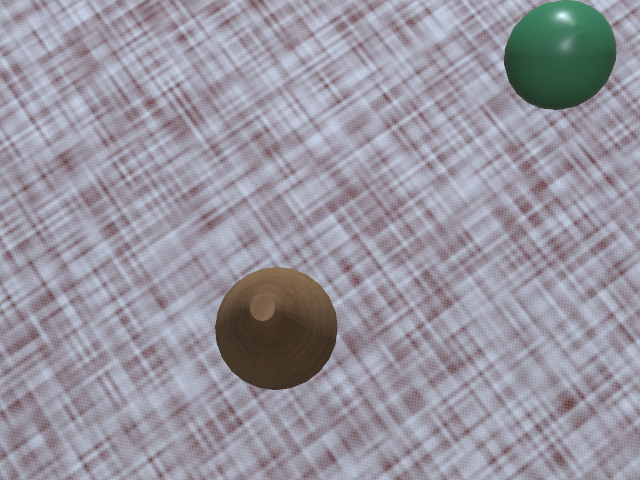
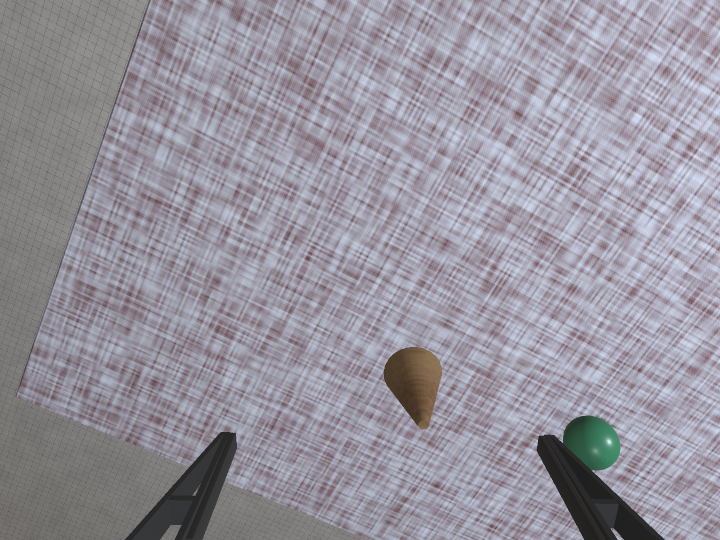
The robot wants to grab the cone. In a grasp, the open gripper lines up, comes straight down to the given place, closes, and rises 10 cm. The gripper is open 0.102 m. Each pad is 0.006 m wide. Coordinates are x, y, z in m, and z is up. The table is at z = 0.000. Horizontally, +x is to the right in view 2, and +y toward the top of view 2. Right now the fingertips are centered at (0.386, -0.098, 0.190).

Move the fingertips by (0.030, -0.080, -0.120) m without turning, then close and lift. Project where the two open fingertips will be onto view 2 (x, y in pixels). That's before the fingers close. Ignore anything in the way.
(341, 424) and (501, 425)

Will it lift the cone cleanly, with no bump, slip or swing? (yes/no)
no

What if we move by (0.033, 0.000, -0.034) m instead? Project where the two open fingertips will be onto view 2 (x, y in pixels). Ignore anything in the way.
(337, 386) and (586, 388)

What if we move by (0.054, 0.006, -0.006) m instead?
(396, 413) and (689, 416)
